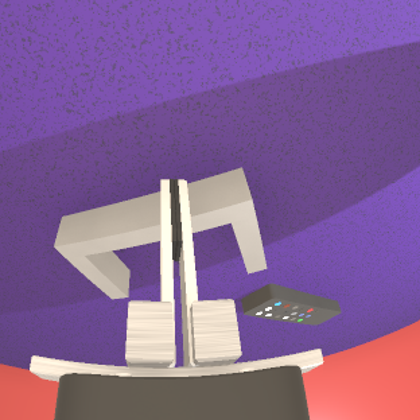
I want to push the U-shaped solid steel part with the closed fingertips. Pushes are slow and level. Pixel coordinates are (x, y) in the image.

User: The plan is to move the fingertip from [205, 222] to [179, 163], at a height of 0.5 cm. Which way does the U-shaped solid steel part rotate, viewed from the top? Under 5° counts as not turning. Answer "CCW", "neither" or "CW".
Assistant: CCW

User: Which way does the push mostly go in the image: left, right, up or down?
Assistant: up
